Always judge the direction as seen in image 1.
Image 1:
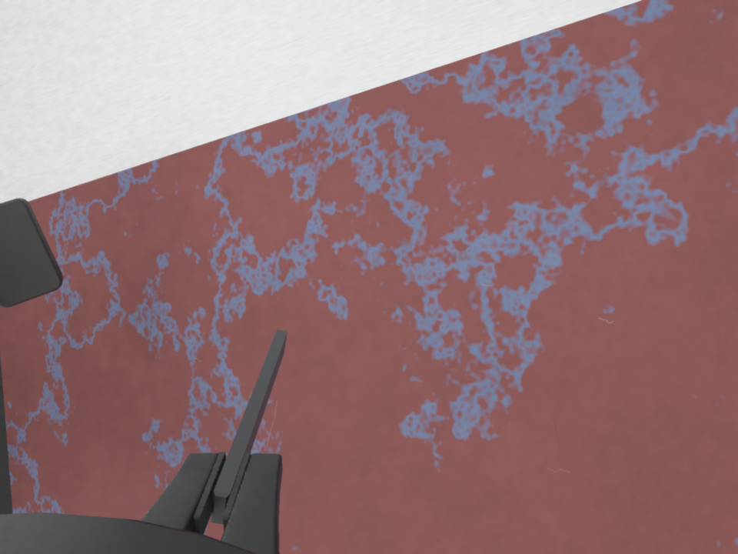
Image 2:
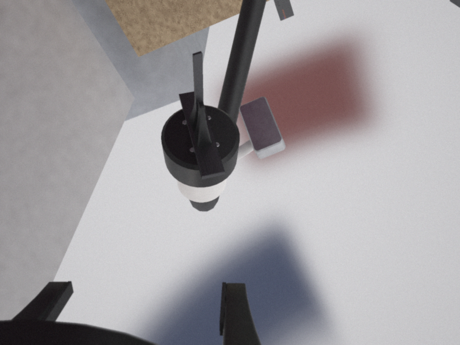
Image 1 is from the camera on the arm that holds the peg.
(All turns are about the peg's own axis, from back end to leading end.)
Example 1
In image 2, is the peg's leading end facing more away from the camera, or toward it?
toward

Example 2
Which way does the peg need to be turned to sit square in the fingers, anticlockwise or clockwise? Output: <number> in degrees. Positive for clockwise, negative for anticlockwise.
-11

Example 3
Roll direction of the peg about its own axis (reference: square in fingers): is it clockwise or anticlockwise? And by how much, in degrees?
11° clockwise
